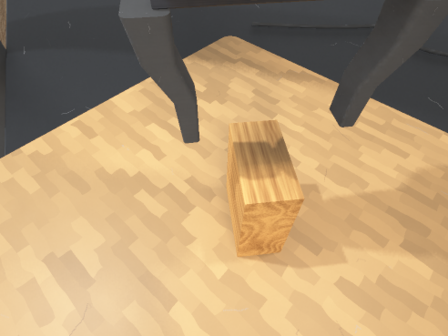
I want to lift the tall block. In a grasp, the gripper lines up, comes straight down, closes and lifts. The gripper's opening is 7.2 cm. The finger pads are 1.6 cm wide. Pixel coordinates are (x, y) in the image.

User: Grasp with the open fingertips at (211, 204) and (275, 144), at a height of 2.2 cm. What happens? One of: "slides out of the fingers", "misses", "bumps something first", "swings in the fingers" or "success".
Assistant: slides out of the fingers
